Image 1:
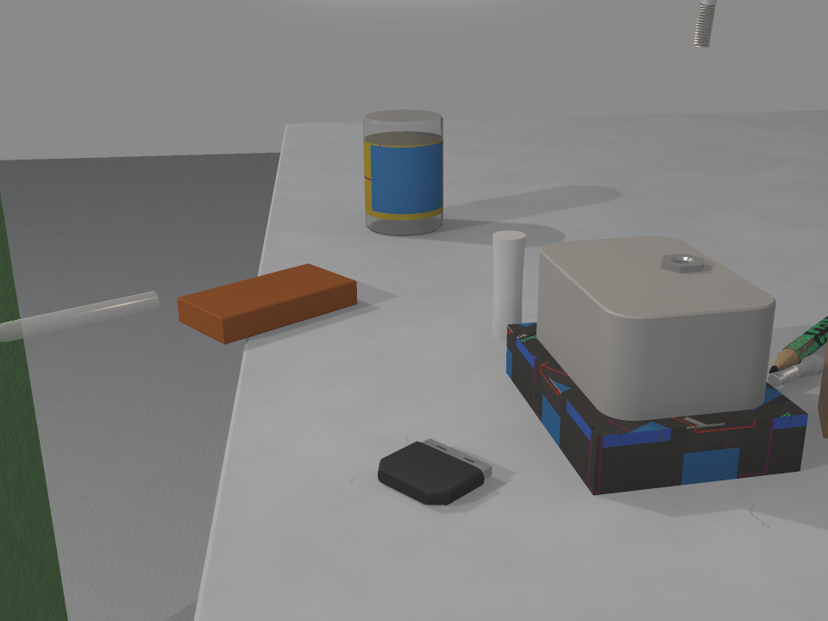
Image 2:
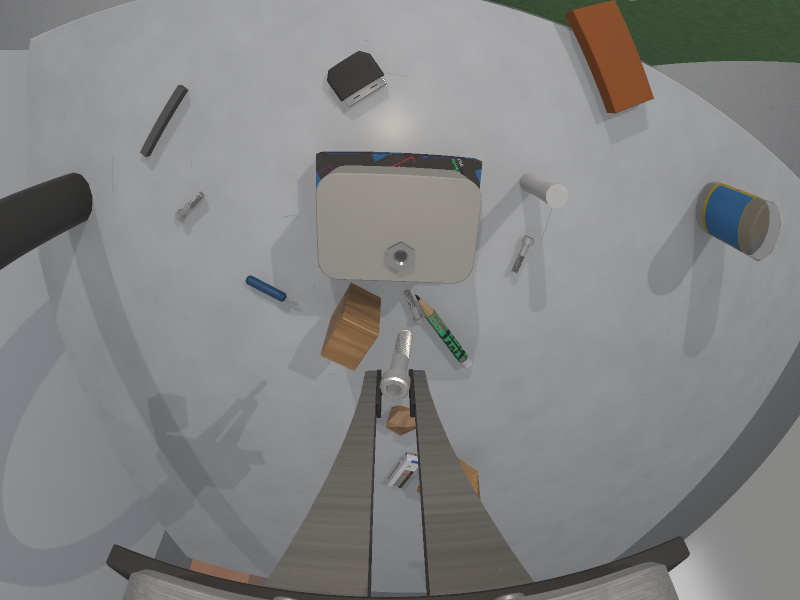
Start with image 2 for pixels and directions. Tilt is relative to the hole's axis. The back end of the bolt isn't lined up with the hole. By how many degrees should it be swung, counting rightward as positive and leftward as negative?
+8°
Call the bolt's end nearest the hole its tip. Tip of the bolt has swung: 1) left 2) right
2
